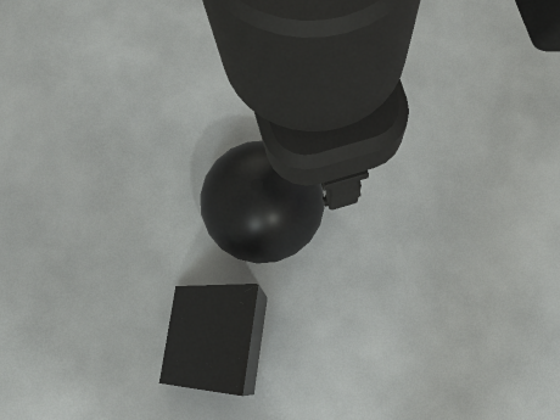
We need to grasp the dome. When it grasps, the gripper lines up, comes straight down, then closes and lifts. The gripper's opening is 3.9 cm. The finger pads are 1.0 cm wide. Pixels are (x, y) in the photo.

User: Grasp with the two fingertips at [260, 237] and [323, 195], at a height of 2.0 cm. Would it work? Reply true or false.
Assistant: false
